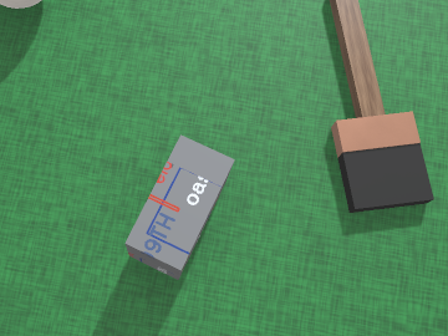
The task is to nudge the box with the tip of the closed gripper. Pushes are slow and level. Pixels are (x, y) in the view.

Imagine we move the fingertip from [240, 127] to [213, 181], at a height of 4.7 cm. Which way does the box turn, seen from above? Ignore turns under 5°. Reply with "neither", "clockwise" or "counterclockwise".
clockwise
